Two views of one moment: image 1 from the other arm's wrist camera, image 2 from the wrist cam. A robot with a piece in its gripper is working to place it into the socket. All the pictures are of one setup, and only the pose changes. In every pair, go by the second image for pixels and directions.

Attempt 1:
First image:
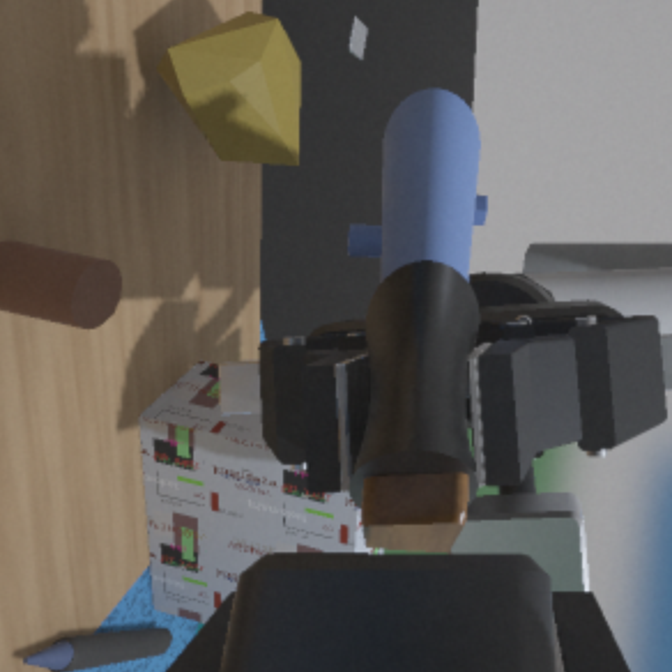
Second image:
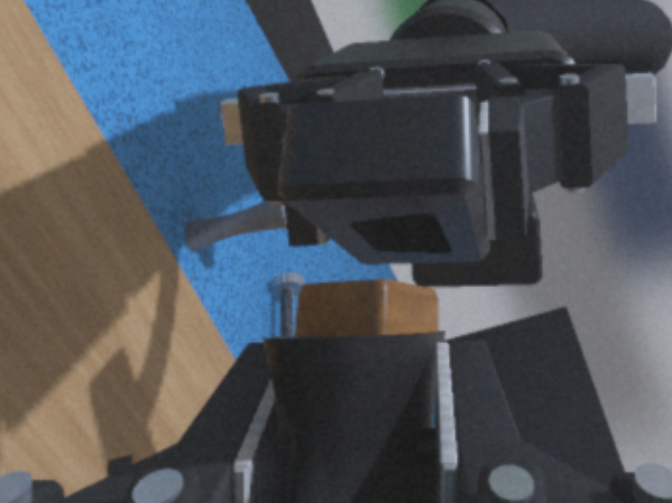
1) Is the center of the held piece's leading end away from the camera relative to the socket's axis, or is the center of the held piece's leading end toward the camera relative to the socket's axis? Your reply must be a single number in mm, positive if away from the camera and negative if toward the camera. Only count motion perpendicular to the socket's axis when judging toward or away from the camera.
-14.1
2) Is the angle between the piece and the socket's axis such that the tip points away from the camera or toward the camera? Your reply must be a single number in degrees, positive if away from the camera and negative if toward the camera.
-5.0
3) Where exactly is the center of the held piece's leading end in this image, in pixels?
[371, 286]
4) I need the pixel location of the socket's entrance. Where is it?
[403, 236]

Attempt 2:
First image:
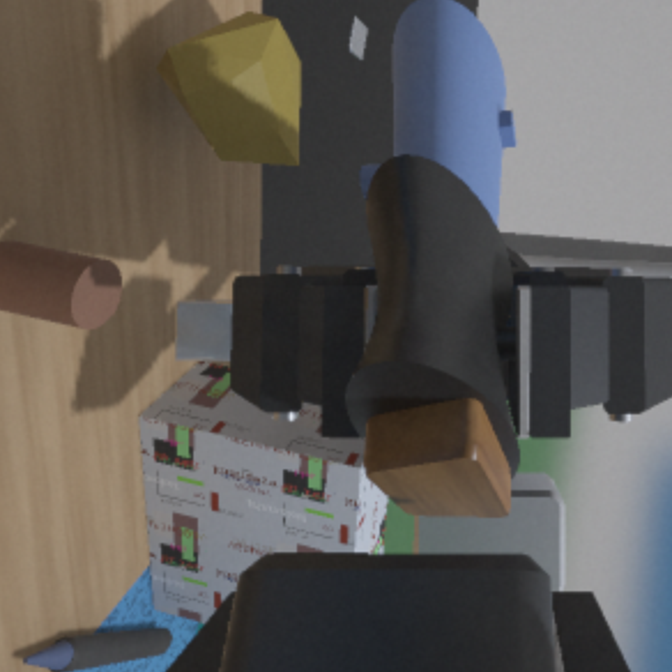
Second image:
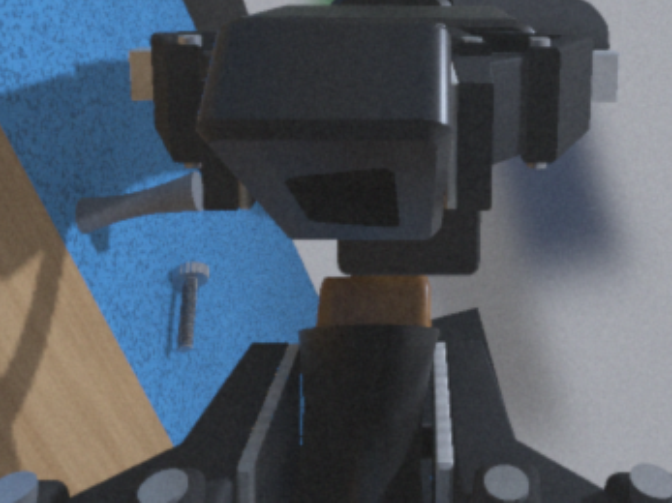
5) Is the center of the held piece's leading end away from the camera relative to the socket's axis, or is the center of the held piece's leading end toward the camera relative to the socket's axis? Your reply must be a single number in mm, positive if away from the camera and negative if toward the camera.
8.3
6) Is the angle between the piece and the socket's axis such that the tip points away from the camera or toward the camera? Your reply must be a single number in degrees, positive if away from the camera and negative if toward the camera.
-2.7
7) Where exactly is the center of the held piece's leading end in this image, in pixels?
[368, 285]
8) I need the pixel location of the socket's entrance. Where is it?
[347, 202]

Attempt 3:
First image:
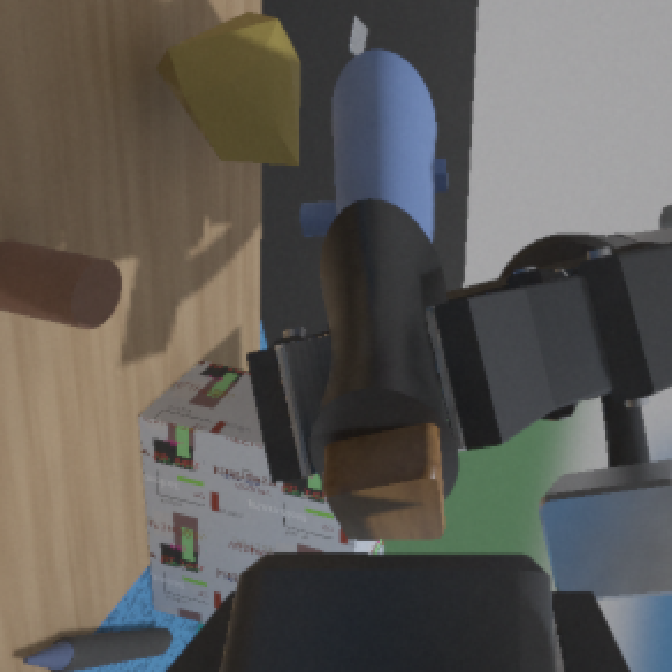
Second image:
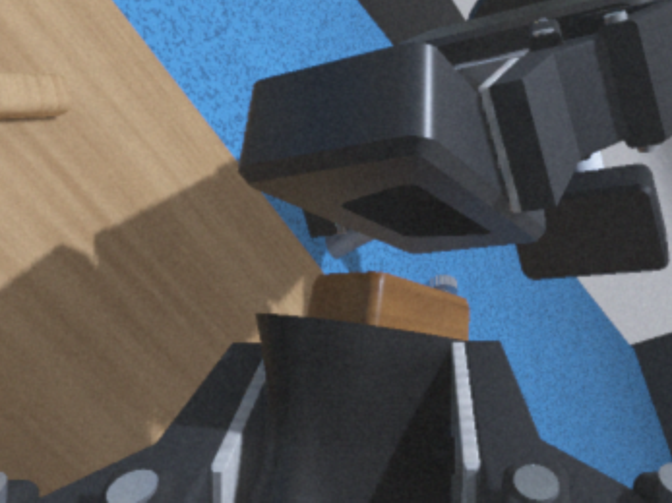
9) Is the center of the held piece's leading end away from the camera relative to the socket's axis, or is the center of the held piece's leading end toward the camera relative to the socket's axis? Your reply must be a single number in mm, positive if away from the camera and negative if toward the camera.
2.3
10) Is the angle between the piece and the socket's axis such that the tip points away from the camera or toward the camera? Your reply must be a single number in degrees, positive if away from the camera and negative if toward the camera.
-2.6
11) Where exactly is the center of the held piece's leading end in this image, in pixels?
[391, 286]
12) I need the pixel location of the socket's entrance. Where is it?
[416, 217]

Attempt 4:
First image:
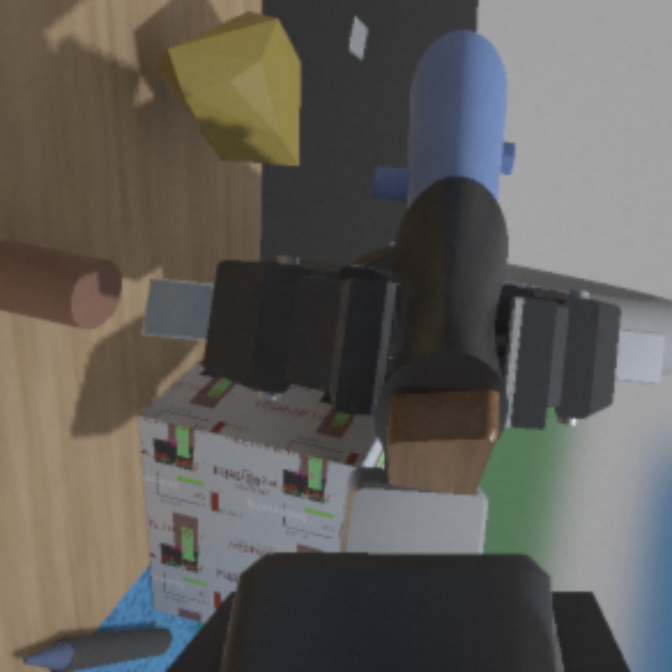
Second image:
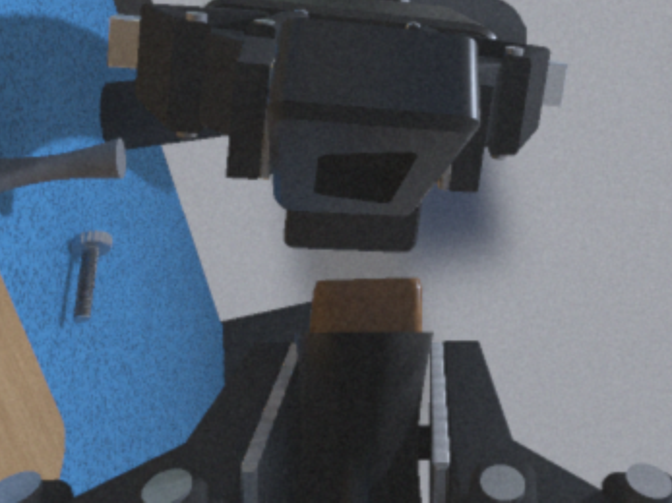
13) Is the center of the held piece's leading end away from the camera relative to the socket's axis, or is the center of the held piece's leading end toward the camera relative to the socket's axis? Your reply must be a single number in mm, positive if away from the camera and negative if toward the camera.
-4.0
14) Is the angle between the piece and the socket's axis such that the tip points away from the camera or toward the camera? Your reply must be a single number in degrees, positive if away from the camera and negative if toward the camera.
-2.6
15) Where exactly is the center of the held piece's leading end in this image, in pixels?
[366, 286]
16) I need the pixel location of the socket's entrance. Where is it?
[360, 178]
